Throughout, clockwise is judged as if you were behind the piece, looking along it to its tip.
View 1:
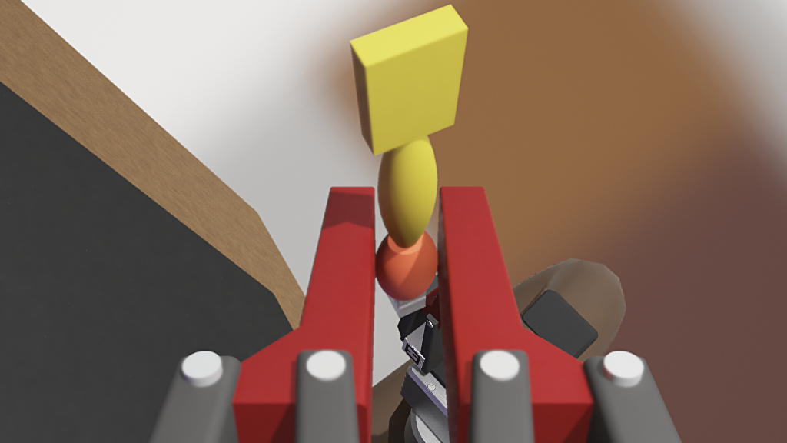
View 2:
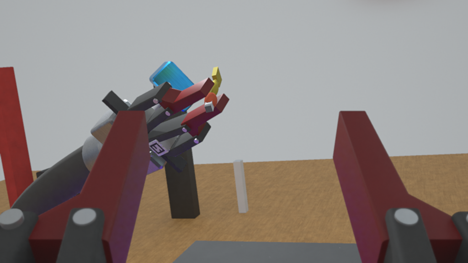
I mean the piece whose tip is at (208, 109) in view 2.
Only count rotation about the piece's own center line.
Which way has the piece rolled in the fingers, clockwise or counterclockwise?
Counterclockwise
